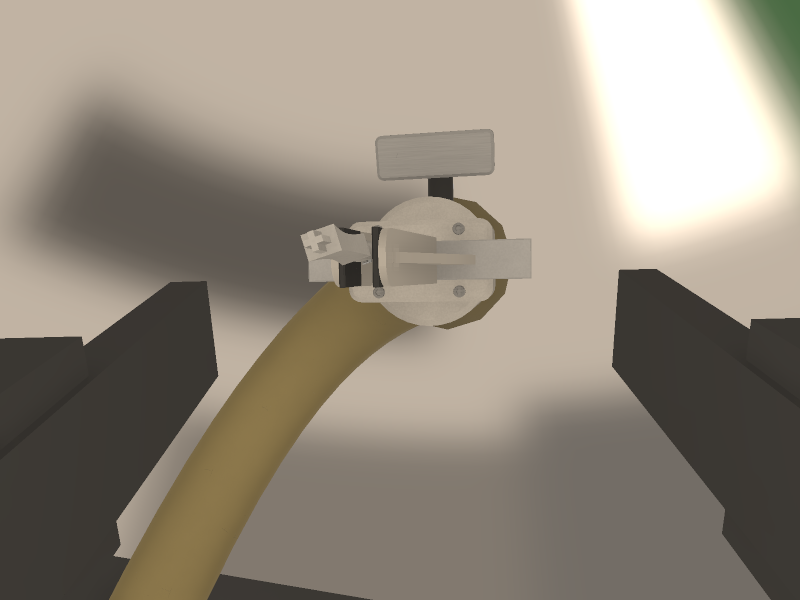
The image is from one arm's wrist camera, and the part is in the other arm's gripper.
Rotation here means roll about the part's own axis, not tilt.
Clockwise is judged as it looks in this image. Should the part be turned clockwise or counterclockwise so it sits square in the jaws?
clockwise
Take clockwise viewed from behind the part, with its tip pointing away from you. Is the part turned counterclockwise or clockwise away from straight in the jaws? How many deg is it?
clockwise, 17°
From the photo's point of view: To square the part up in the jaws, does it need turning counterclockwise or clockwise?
clockwise
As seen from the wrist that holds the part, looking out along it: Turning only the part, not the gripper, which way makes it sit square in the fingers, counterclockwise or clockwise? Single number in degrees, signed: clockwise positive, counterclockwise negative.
-17
